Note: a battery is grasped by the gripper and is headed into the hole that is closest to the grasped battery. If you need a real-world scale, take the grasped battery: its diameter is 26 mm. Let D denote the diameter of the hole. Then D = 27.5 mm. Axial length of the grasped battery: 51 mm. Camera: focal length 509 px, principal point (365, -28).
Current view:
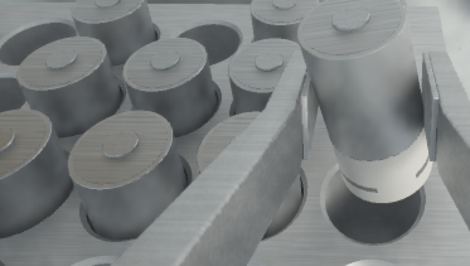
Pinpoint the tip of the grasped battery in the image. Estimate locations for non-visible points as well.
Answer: (386, 162)
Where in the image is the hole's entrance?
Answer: (372, 194)
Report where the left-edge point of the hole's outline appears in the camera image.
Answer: (324, 192)
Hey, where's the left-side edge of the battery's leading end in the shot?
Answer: (341, 165)
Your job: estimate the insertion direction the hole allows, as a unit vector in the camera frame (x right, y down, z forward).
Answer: [0.00, 0.86, 0.52]
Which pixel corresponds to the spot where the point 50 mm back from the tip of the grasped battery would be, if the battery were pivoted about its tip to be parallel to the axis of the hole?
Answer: (391, 18)
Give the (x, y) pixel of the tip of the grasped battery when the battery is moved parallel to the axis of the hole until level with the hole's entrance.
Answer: (385, 182)
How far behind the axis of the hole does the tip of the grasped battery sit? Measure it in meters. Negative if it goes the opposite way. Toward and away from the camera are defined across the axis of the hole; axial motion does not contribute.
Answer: +0.004
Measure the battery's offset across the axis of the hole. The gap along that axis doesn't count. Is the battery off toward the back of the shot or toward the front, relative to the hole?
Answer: Toward the back
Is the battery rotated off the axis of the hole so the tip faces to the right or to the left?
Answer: right
